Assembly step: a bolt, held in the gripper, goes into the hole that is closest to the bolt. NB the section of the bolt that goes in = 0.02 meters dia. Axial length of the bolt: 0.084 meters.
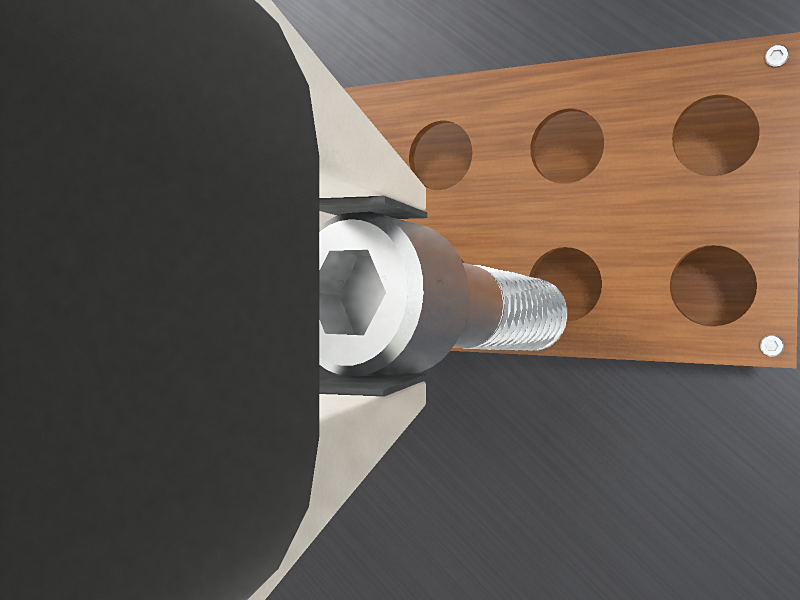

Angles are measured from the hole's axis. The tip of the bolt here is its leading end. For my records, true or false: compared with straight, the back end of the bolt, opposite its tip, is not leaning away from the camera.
False
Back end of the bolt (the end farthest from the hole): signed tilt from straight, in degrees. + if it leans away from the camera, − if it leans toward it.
6.8°
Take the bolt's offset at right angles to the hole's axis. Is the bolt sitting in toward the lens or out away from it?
out
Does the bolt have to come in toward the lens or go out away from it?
in
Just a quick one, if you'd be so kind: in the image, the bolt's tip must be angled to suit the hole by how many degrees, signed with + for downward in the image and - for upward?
-4.0°
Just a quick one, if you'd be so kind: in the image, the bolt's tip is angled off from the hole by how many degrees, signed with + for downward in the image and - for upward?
+4.0°
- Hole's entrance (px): (564, 284)
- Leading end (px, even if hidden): (535, 314)
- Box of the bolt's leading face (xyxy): [505, 281, 566, 347]
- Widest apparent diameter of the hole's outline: 75 px
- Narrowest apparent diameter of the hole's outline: 73 px
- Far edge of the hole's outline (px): (528, 285)
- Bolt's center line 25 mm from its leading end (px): (493, 309)
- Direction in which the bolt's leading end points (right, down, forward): [0.56, 0.07, 0.83]
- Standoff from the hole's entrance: 10.4 mm
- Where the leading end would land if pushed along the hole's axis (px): (546, 313)
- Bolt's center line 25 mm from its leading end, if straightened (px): (504, 316)
